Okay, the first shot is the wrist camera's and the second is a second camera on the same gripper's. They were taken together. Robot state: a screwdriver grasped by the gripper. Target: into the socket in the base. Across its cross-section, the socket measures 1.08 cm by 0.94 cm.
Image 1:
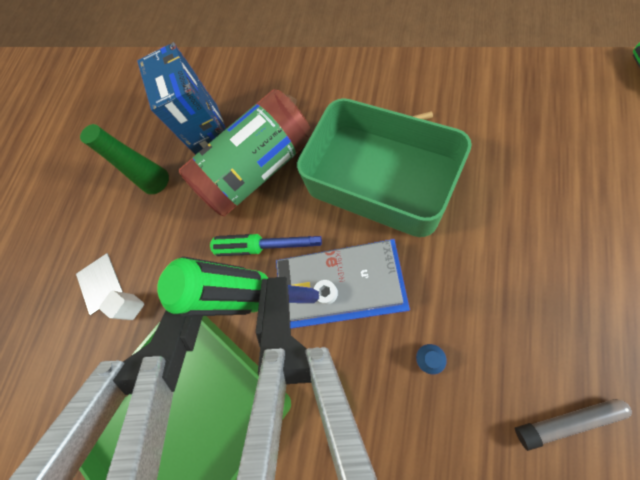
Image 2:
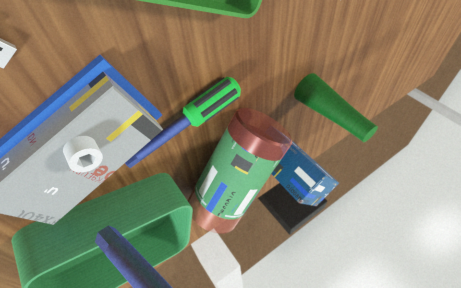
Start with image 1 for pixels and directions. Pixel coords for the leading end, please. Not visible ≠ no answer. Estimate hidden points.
(313, 295)
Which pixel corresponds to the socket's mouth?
(324, 291)
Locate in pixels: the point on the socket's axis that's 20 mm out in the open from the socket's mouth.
(320, 287)
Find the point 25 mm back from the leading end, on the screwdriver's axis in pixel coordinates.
(294, 294)
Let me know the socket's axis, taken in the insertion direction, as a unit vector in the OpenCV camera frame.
[0.18, 0.30, 0.94]
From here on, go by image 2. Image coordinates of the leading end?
(104, 234)
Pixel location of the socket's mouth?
(86, 160)
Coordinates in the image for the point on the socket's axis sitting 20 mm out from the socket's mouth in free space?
(97, 184)
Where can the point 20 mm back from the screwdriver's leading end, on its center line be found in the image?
(129, 261)
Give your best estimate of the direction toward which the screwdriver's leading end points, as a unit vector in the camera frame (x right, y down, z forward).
[-0.74, -0.39, 0.54]
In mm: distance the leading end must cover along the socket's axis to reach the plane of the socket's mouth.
56.2 mm
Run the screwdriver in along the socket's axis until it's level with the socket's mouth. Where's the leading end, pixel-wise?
(69, 153)
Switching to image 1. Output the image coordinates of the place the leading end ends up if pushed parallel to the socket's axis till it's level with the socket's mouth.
(327, 305)
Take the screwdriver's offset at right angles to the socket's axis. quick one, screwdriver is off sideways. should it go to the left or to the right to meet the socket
to the left
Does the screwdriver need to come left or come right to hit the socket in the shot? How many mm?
Left, 2.2 mm
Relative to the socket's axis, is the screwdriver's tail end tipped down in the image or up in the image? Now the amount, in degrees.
Down, 5.3°
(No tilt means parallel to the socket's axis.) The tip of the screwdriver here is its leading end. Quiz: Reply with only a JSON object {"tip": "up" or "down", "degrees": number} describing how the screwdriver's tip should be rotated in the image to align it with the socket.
{"tip": "down", "degrees": 5.3}
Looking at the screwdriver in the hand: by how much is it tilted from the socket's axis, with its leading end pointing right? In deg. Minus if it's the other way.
15.4
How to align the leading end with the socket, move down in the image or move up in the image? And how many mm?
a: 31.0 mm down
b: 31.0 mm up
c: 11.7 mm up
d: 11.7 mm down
c
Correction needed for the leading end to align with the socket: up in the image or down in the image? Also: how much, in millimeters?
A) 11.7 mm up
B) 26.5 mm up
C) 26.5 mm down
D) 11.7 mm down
A
